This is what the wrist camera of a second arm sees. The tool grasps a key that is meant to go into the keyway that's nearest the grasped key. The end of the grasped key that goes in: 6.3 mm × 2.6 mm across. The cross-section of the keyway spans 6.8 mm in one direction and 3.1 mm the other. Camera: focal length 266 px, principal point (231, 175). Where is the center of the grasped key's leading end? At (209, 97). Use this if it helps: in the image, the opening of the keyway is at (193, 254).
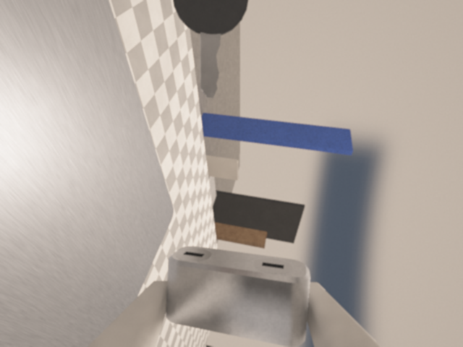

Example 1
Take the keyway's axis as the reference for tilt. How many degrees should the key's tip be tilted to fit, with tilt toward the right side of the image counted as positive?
-3°
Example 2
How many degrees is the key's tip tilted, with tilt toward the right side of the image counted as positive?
3°
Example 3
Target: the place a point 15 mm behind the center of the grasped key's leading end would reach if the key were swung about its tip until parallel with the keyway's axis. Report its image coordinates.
(212, 52)
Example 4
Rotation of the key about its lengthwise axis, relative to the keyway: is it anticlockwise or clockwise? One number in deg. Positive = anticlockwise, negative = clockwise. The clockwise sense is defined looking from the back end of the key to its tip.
+25
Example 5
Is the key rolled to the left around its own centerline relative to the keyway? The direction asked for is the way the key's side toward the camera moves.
no
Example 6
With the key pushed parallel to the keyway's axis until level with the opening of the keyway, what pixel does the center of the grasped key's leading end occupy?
(202, 251)
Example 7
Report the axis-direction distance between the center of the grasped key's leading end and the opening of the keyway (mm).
53.5
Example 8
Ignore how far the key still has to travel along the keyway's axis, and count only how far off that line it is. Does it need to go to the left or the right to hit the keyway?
left
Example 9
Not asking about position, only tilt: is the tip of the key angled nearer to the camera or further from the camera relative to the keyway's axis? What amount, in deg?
15 degrees further
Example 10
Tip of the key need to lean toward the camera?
Yes
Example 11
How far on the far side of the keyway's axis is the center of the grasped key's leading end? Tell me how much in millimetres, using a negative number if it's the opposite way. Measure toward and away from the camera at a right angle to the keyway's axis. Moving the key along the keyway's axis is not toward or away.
+2.8
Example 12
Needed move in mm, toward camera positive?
2.8 mm
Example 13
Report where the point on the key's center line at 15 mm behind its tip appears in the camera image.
(210, 48)
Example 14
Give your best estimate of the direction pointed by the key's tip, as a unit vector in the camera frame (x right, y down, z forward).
[-0.03, 0.95, 0.32]
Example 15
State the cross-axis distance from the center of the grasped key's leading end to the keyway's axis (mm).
4.0
